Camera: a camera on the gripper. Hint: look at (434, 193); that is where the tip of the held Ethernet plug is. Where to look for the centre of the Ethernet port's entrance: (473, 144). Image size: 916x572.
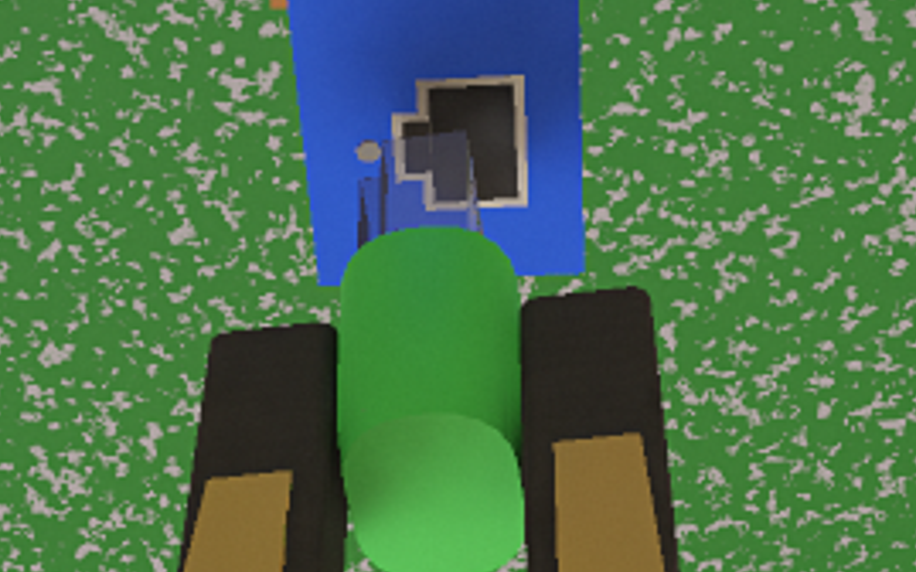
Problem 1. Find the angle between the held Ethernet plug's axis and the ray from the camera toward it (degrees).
36.0°
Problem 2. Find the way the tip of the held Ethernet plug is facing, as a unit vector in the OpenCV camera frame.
[-0.01, -0.62, 0.78]
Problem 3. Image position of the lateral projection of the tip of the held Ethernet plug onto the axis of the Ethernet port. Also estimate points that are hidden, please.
(476, 207)
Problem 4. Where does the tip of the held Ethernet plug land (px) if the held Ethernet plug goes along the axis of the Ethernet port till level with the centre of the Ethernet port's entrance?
(432, 131)
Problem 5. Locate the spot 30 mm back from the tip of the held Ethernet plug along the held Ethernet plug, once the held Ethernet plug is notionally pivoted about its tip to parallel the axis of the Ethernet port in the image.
(441, 470)
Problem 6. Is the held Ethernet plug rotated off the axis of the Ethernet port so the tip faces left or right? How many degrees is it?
right, 0.7°
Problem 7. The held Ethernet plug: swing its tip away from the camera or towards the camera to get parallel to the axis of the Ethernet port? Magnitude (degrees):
towards, 4.0°
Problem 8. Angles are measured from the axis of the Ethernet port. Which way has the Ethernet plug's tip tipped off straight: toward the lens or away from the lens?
Away from the lens, by 4.0°.
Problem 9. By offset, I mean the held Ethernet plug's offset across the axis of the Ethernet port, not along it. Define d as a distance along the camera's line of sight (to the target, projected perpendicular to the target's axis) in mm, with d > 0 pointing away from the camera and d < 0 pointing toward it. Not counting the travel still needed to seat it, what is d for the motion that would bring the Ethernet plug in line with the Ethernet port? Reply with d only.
1.5
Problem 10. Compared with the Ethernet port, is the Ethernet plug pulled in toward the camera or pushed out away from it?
Pulled in
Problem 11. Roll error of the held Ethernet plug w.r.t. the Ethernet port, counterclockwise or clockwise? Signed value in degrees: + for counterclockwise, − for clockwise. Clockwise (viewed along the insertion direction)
5.1
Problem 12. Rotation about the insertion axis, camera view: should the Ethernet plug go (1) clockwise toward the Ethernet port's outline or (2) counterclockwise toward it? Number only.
1
